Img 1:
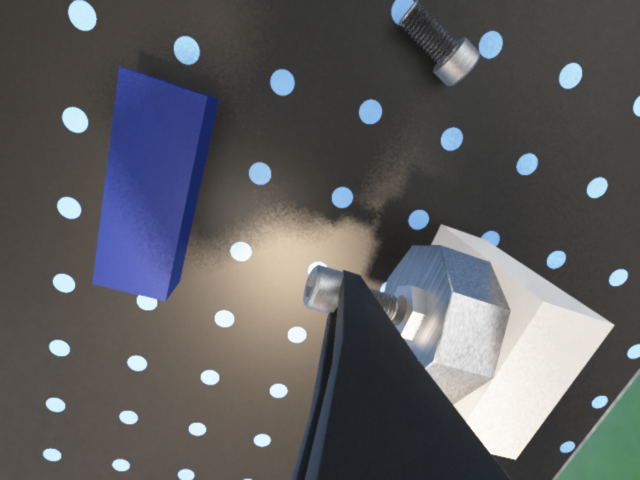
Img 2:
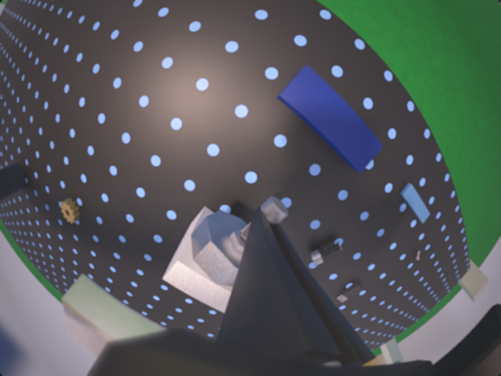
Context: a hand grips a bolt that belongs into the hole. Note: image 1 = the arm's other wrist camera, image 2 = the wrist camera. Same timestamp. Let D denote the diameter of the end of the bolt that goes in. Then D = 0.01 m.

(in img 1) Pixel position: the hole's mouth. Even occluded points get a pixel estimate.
(399, 310)
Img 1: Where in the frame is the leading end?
(391, 308)
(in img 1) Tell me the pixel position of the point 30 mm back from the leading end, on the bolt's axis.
(314, 286)
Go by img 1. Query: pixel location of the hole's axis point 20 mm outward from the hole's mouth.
(347, 294)
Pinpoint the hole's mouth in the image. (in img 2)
(246, 240)
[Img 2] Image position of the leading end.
(246, 235)
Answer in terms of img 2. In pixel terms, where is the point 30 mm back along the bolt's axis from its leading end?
(278, 207)
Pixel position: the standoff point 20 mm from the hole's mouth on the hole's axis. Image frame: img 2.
(266, 220)
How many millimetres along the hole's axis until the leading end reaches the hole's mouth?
1.8 mm
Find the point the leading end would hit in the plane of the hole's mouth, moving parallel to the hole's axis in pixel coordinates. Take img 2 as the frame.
(244, 237)
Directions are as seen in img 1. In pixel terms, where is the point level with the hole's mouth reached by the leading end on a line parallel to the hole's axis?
(395, 309)
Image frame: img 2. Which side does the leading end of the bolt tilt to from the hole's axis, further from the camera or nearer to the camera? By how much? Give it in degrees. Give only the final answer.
Further, 3°
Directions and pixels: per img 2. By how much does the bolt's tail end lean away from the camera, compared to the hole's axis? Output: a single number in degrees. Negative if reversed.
-3
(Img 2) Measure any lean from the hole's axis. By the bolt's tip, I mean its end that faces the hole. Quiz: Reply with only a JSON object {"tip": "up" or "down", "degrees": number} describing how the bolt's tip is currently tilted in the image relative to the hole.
{"tip": "up", "degrees": 2}
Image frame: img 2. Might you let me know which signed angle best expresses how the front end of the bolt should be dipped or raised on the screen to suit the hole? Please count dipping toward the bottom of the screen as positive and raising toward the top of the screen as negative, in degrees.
+2°
